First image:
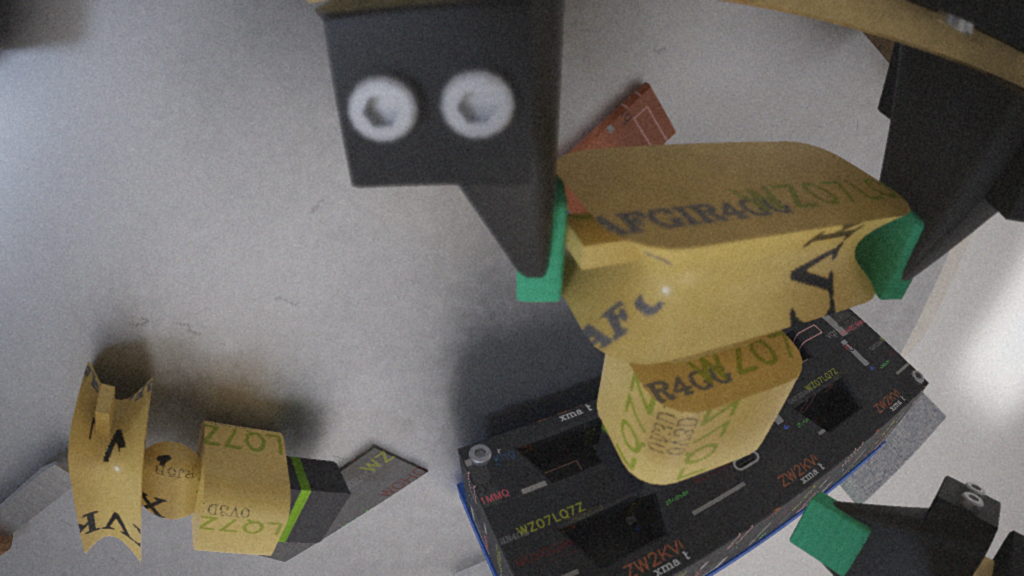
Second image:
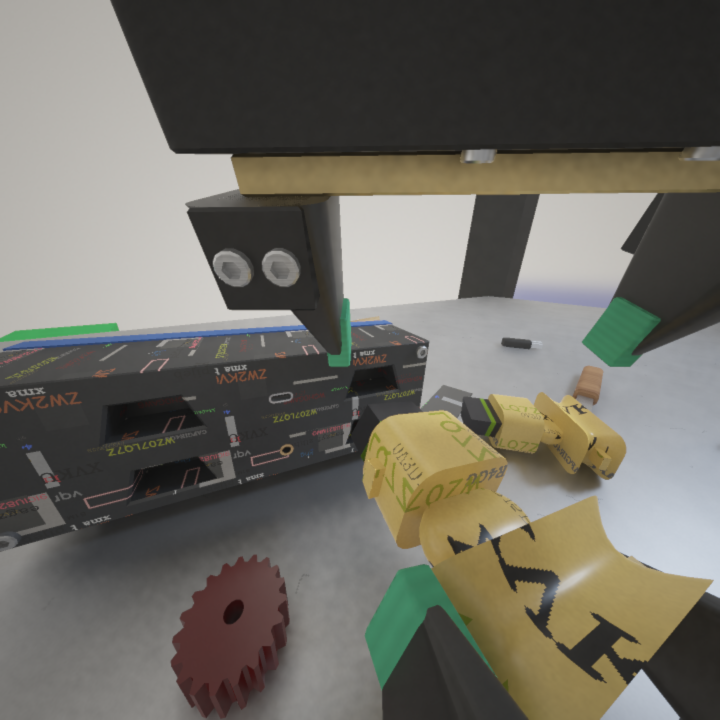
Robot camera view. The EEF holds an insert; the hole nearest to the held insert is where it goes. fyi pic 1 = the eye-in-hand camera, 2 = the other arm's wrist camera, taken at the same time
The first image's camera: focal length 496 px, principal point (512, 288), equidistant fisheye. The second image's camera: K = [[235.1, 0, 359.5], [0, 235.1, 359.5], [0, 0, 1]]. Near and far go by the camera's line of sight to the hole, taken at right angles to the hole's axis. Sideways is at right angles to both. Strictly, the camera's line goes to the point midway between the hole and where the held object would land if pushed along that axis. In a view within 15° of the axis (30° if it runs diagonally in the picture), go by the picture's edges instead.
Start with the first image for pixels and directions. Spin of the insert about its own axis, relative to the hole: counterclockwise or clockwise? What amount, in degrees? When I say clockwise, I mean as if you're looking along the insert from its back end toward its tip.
8° clockwise
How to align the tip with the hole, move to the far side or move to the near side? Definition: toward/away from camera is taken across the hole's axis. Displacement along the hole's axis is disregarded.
Near side
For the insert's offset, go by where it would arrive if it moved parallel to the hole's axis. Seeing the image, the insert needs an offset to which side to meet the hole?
The left
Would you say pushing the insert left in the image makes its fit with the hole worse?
No
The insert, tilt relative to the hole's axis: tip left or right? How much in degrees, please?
1° right
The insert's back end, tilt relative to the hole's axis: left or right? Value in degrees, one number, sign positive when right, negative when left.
-1
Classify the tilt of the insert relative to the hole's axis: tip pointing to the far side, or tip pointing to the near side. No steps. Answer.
Near side
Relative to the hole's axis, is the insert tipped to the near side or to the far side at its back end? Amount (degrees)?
2° to the far side
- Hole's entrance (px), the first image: (622, 527)
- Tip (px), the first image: (663, 463)
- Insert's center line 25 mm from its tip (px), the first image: (690, 395)
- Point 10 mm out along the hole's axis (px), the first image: (628, 512)
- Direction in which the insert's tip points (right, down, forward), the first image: [0.01, 0.80, 0.60]
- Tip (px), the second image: (386, 416)
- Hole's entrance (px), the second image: (374, 381)
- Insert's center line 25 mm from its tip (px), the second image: (422, 461)
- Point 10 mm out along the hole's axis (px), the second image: (383, 390)
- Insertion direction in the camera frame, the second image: [-0.39, -0.35, 0.85]
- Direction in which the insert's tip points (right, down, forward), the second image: [-0.37, -0.38, 0.85]
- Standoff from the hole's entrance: 26.7 mm
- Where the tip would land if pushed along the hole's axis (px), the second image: (360, 387)
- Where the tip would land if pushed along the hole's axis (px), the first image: (641, 510)
